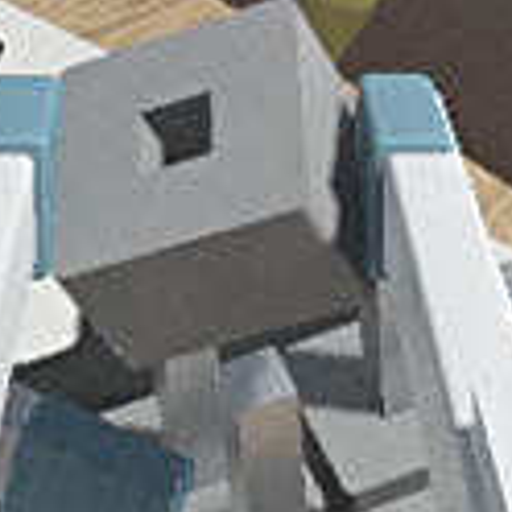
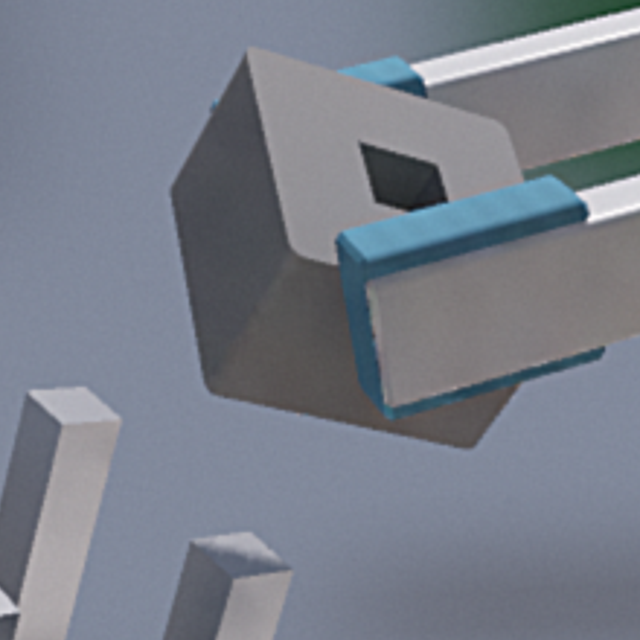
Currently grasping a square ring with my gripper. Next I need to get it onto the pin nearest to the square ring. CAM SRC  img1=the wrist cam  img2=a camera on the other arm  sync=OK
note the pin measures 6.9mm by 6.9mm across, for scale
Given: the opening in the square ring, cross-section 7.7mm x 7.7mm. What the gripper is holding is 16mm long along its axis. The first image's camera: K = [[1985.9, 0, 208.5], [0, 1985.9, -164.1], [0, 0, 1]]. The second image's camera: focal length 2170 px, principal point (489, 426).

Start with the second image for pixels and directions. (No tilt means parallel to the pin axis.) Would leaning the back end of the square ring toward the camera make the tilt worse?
Yes

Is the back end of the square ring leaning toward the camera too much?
Yes

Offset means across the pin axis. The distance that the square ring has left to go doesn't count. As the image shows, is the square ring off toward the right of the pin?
Yes

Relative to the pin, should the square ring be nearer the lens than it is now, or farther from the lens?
Nearer

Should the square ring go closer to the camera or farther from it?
Closer

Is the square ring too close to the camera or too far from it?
Too far

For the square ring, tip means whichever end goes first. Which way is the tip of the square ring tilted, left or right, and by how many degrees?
Left, 13 degrees

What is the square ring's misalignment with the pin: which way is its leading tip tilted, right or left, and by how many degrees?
Left, 13 degrees

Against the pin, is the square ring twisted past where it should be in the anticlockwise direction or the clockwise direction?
clockwise

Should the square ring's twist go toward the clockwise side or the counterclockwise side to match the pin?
counterclockwise
